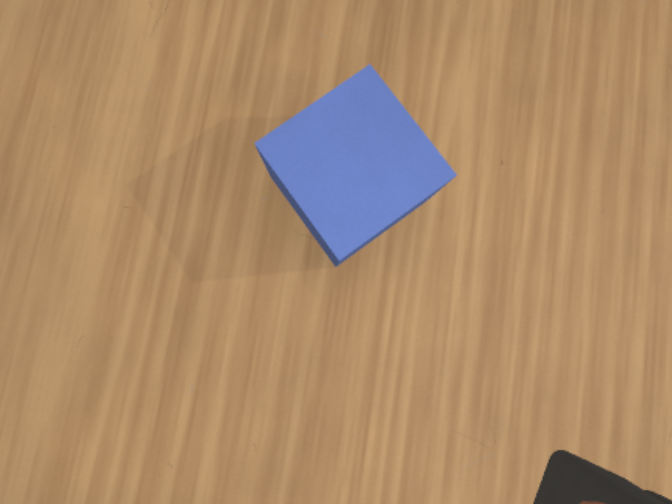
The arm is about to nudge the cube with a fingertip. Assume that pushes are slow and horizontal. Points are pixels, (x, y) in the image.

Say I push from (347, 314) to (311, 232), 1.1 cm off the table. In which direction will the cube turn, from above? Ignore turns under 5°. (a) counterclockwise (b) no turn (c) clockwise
c
